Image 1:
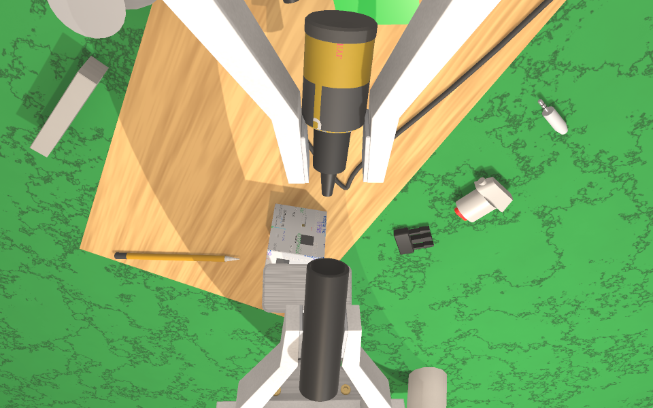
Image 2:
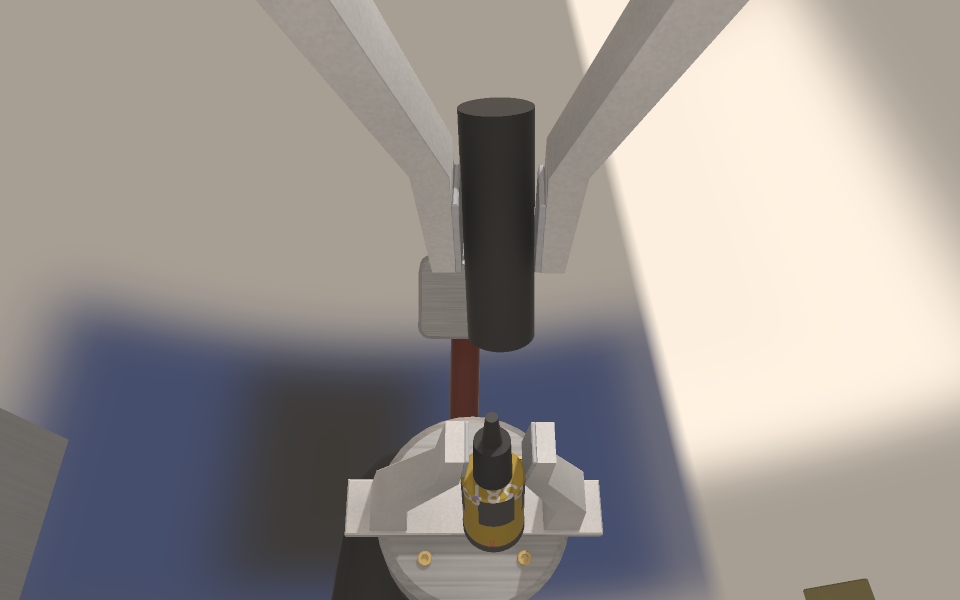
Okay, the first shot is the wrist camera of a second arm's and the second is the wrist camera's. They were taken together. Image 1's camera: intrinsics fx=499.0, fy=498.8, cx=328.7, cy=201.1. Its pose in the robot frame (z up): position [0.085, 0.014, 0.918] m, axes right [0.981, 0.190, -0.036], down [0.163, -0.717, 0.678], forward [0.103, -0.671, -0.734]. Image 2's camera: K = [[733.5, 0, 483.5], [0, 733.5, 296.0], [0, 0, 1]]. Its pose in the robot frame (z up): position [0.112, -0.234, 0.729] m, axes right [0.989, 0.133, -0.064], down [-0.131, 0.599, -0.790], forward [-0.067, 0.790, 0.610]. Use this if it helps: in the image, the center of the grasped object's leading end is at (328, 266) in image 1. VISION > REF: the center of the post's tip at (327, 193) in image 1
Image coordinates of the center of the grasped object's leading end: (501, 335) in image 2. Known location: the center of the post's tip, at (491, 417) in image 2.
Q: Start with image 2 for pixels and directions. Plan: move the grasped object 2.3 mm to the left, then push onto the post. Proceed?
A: Not yet. Swing the grasped object's rear end 15° nearer to the camera, pivoting on its leading end. Then make that move, and push it straight on.
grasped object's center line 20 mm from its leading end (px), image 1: (323, 320)
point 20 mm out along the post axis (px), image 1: (322, 247)
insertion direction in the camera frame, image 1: [0.07, -0.83, -0.56]
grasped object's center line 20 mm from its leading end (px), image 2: (499, 246)
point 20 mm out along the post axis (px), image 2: (490, 360)
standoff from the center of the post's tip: 28.1 mm
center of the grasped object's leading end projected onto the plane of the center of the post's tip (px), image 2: (501, 418)
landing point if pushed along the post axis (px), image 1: (334, 193)
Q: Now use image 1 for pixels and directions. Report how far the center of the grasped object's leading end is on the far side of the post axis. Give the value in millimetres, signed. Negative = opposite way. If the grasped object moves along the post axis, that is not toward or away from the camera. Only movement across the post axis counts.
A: 0.6
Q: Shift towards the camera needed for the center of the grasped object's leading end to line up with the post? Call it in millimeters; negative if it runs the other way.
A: 0.6
